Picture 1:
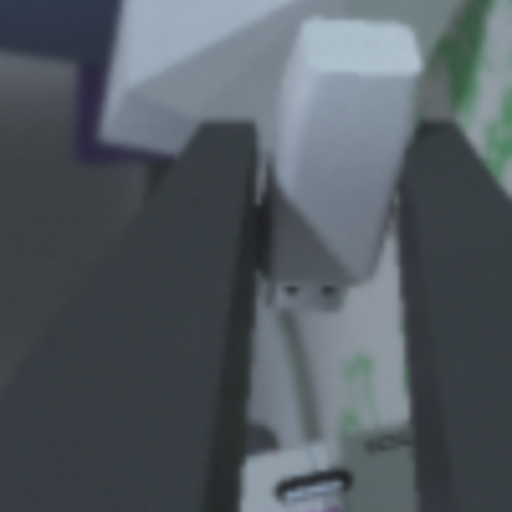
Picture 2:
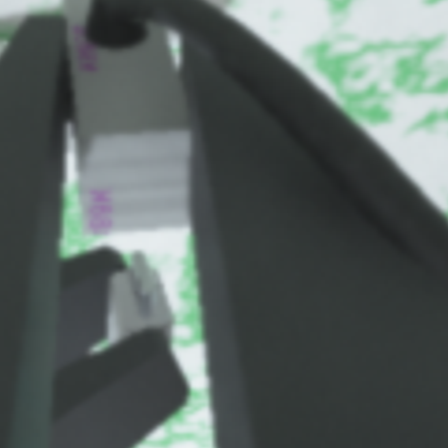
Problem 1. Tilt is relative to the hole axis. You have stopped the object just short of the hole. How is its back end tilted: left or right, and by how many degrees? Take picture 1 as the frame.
Right, 10°
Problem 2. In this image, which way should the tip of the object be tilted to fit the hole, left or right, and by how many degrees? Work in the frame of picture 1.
Right, 10 degrees
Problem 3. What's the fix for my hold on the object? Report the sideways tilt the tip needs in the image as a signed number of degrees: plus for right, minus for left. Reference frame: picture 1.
10°
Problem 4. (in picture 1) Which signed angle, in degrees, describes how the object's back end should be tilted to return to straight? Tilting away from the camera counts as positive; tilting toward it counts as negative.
-2°
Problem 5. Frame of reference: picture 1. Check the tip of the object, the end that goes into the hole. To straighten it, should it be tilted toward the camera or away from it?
Away from it
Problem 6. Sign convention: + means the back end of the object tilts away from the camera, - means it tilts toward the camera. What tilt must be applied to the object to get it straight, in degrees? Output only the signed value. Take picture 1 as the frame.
-2
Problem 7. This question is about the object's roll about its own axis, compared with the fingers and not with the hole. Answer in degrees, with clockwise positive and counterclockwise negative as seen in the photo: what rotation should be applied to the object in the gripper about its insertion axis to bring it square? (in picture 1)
+6°
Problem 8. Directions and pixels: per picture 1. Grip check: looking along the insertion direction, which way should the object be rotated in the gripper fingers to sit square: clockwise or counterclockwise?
Clockwise
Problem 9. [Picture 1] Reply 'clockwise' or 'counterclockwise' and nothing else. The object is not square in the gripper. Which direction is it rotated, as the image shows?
counterclockwise
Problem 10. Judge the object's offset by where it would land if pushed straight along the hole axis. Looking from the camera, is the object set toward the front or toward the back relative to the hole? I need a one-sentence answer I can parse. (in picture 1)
It is set toward the back.
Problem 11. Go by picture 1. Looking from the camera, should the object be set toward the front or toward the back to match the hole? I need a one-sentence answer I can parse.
It should be set toward the front.
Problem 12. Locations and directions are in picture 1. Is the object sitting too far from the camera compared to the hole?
Yes
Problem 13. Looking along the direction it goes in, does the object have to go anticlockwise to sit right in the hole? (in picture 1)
Yes
